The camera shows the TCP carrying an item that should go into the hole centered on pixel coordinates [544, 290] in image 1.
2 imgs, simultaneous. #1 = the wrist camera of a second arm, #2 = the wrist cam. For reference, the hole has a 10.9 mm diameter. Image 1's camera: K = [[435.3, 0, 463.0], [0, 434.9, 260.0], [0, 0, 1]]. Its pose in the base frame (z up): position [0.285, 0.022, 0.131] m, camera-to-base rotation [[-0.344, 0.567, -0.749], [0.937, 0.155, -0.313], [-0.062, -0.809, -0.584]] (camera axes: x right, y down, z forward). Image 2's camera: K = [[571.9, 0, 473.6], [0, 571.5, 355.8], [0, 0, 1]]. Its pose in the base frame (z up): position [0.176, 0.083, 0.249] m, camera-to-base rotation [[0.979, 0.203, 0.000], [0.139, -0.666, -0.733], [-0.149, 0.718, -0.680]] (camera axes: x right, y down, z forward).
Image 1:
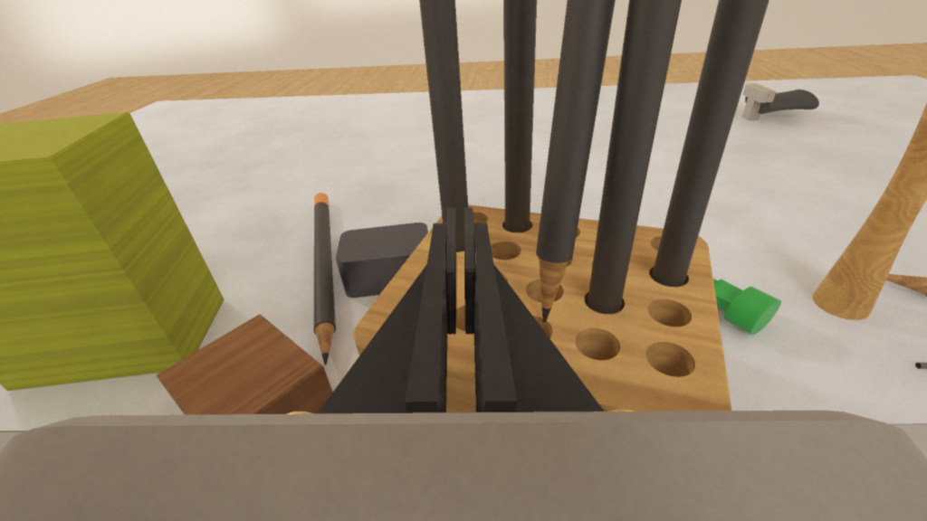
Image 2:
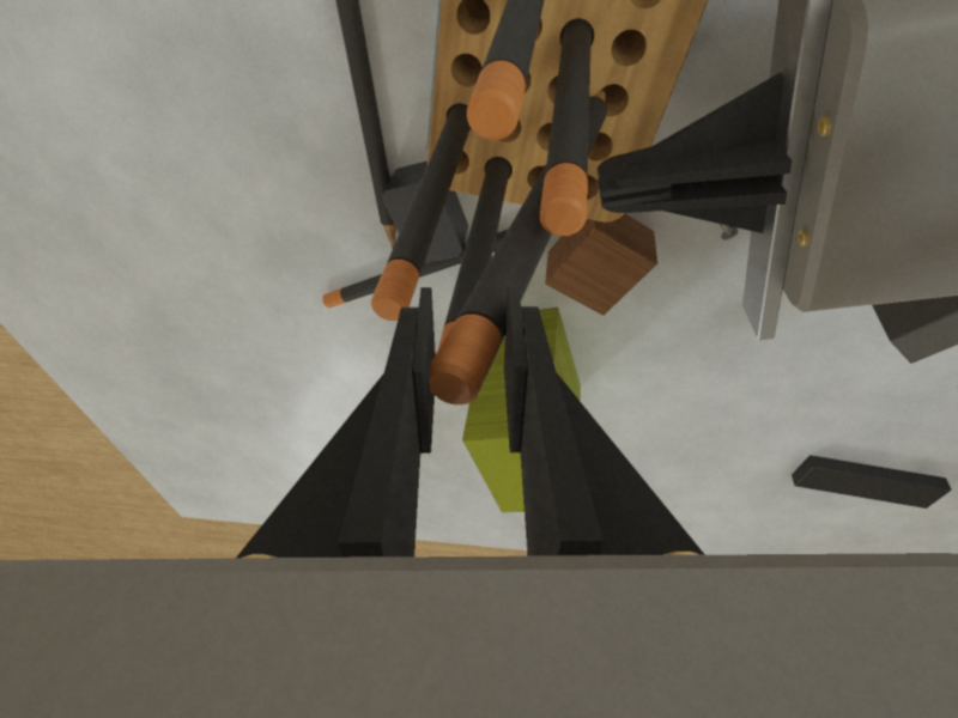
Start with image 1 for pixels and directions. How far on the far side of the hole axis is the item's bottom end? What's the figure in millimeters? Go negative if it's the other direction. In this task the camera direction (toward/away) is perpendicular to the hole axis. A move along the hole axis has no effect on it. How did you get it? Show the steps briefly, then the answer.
Image 1: leading end at [544, 321], hole at [544, 290]
Image 2: leading end at [603, 90], hole at [563, 90]
Let g be the gap along the axis, d the offset away from image 1's camera, and s the offset to the right in image 1
s ≈ 0.5 mm
In image 1 it looks -8.3 mm out along the axis: 0.77 g + 0.64 d = -8.3
In image 2 it looks 13.2 mm across the axis (right is positive): -1.0 d - 0.02 s = 13.2
Solving: g = 0.2 mm, d = -13.2 mm
So: -13.2
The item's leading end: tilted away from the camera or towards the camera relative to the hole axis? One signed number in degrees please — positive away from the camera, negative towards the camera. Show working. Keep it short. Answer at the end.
If it were straight, the item would be seen about 46° from end-on
It's seen about 57° from end-on
Its rear end leans 57 - 46 = 11° away from the camera, so its leading end points towards the camera
So: -11
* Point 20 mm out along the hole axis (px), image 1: [548, 232]
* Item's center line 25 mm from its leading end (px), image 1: [557, 235]
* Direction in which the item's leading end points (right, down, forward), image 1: [-0.04, 0.89, 0.45]
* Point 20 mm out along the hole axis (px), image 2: [560, 116]
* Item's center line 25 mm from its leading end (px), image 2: [589, 117]
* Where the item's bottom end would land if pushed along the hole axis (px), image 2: [603, 90]
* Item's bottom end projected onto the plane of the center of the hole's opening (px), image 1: [544, 322]
